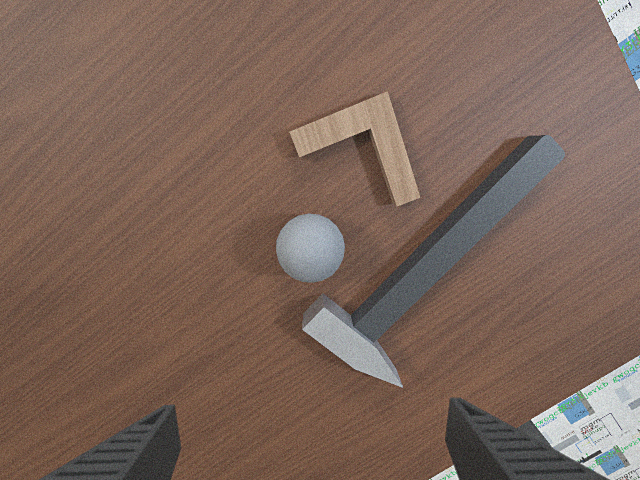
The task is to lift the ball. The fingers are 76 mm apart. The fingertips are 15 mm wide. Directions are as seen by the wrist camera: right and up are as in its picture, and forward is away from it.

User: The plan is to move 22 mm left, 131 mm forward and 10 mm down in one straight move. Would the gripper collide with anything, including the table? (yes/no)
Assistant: no

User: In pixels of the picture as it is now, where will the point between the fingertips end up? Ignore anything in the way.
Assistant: (284, 332)

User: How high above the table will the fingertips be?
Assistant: 77 mm
